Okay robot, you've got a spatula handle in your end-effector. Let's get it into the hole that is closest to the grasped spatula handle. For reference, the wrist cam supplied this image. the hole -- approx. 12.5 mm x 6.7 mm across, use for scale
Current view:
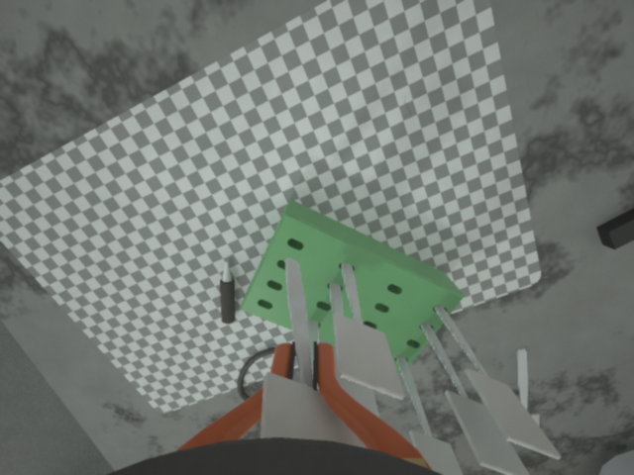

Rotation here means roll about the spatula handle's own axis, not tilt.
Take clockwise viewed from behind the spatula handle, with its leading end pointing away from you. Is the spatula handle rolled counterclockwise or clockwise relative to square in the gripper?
Clockwise
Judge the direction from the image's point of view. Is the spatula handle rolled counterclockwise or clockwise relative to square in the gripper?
Clockwise
